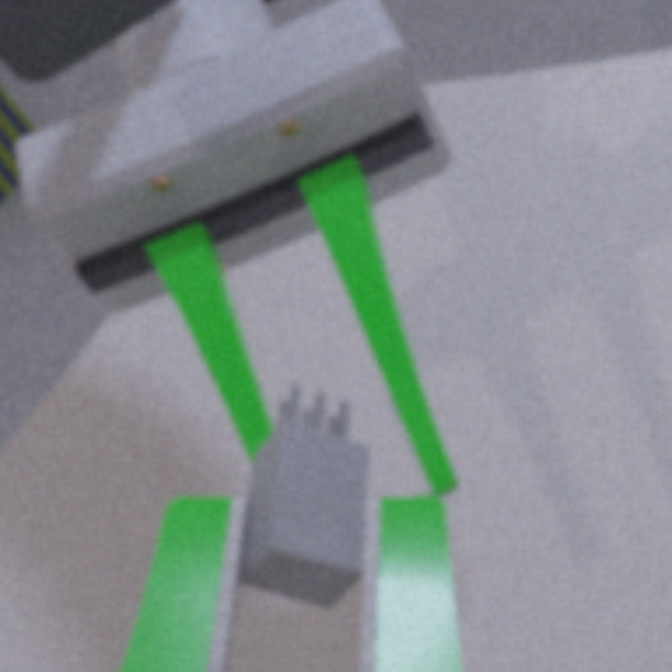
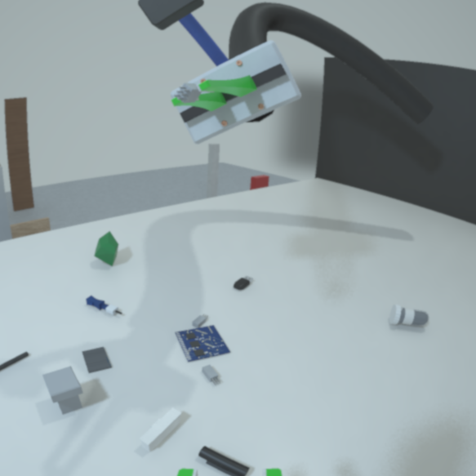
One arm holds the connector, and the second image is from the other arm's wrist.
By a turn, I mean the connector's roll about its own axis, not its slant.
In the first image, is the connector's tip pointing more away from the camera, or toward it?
away
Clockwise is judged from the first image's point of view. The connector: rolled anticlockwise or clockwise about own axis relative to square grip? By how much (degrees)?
27.6° clockwise
